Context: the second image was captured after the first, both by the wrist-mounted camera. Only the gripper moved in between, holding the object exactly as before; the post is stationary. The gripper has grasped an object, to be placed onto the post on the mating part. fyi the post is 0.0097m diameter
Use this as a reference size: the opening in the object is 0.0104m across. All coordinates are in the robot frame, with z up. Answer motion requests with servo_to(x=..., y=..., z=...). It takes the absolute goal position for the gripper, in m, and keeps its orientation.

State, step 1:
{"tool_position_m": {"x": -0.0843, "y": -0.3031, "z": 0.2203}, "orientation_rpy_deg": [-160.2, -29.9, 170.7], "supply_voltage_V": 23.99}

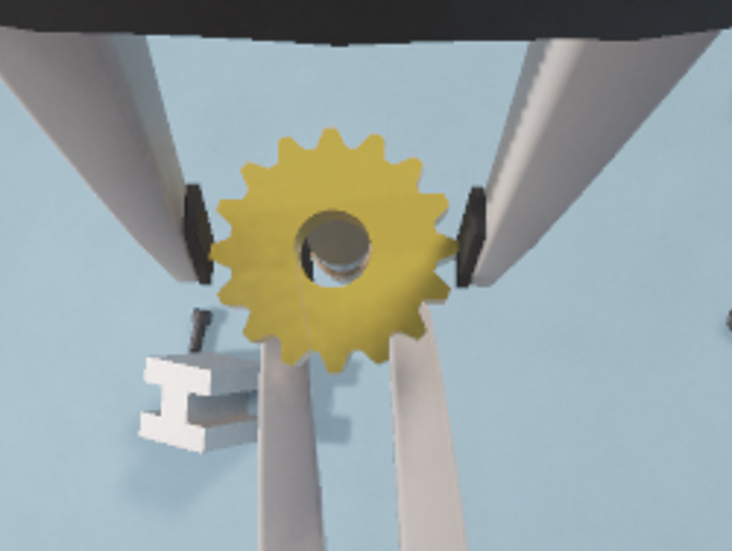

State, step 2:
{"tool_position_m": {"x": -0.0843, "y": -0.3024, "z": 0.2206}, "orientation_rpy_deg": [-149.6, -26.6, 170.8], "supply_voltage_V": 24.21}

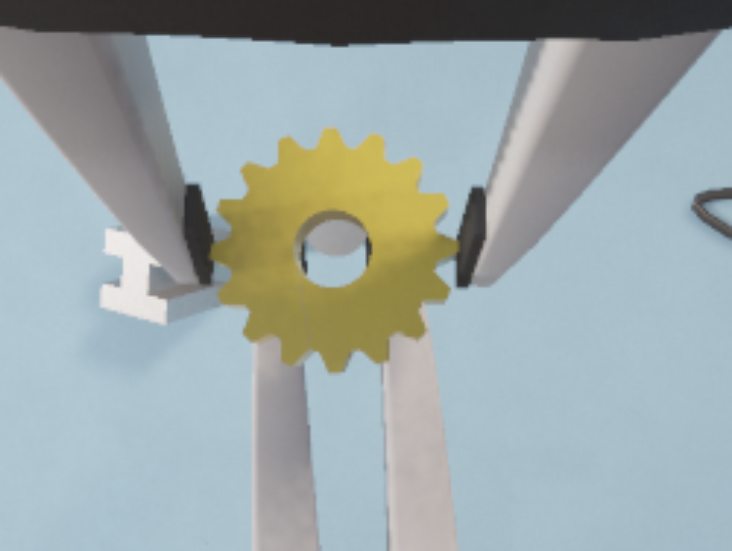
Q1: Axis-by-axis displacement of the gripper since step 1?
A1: {"x": 0.0000, "y": 0.0007, "z": 0.0003}

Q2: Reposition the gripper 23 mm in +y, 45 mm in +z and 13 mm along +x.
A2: servo_to(x=-0.0713, y=-0.2794, z=0.2656)
